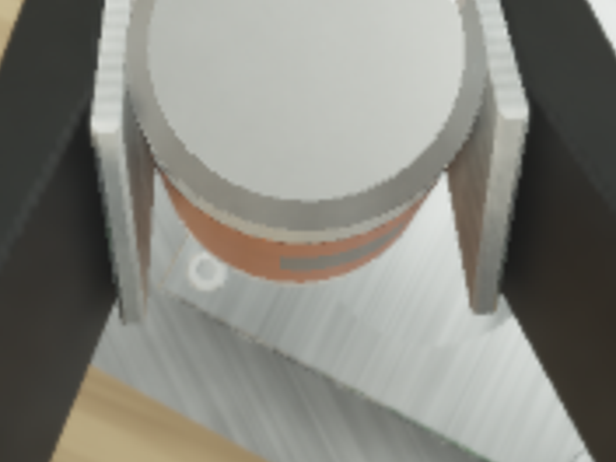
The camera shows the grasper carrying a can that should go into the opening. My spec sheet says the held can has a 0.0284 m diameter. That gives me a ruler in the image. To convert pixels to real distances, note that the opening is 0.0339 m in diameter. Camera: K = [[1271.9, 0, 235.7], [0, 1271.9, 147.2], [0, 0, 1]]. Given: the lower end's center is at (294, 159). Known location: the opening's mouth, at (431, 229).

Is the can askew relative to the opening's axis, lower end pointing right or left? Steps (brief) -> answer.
Lower end at (294, 159)
30 mm back along its center line: (301, 85)
If it were straight, that would be at (285, 85)
The difference has a component of 16.2 px right
At about 11.61 px/mm, that's 16.2 / 11.61 = 1.4 mm
Its tail end leans asin(1.4 / 30) = 3° that way, so its lower end points left
Answer: left

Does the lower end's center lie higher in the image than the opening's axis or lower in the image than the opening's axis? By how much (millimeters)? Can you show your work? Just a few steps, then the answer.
Lower end at (294, 159), opening at (431, 229)
Gap along the axis ≈ 49.8 mm
Pushed straight in, it lands at (303, 230)
Its miss has a component of 0.1 px toward the bottom of the picture
Scale that way ≈ 6.74 px/mm
Offset = 0.1 / 6.74 = 0.0 mm
Answer: 0.0 mm

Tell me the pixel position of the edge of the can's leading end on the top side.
(293, 52)

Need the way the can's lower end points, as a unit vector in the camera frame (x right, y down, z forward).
[0.03, 0.22, 0.98]
